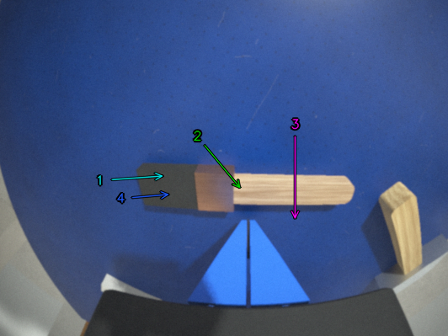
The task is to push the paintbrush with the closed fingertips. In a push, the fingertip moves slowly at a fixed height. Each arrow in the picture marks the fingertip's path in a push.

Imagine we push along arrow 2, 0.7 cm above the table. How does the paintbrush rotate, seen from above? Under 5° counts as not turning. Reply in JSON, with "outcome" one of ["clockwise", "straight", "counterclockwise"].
{"outcome": "straight"}
